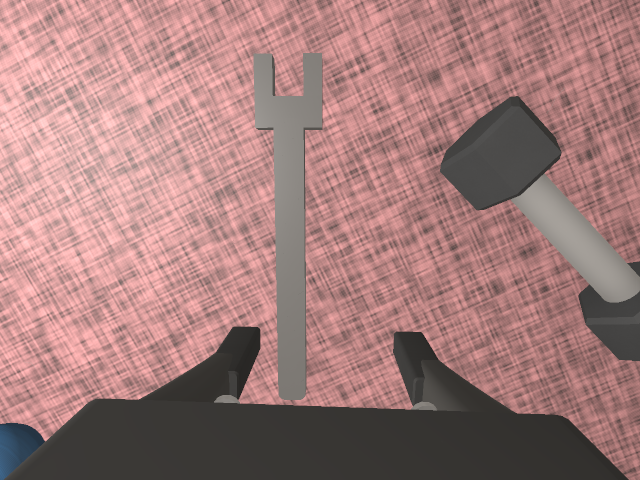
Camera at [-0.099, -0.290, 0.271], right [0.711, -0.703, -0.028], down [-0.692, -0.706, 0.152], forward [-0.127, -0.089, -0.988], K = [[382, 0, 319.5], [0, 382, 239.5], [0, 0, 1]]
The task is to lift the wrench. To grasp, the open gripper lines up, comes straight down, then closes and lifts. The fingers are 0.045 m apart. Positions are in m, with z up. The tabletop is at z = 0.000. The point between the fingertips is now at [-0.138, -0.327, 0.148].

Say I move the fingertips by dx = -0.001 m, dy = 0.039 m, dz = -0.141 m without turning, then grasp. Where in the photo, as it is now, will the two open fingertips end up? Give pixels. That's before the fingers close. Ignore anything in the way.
[255, 218] and [320, 220]

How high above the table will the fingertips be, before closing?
0.007 m

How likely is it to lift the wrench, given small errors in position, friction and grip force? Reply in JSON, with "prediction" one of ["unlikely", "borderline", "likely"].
{"prediction": "likely"}
